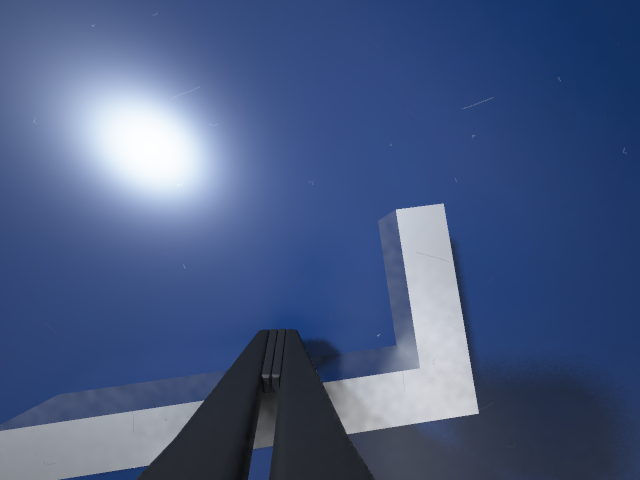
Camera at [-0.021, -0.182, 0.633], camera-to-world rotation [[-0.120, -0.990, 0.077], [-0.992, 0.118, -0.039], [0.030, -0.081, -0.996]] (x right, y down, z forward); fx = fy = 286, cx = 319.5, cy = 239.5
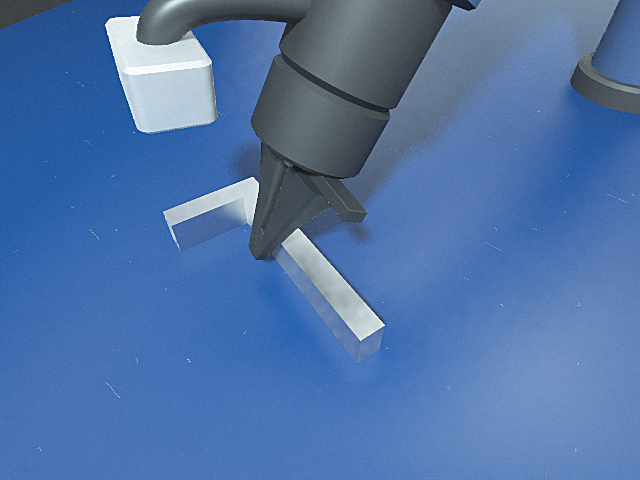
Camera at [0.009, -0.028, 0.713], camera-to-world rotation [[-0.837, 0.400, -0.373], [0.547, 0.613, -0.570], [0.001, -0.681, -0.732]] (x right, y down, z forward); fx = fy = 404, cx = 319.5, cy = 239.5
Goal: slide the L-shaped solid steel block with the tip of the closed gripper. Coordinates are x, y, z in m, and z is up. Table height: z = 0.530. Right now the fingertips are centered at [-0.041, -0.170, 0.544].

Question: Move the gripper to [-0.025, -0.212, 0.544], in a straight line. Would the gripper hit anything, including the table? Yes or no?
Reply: Yes

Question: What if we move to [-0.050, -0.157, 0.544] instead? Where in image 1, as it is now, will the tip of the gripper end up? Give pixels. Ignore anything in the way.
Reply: [238, 370]

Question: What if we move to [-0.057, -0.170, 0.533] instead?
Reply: [287, 373]
